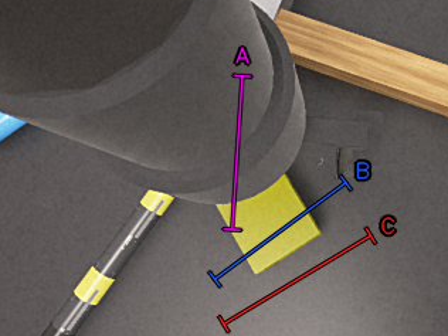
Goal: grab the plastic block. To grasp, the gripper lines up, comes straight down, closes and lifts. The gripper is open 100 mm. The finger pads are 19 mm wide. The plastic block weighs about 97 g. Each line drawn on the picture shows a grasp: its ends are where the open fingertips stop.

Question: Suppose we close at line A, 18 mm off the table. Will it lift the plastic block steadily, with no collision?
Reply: No
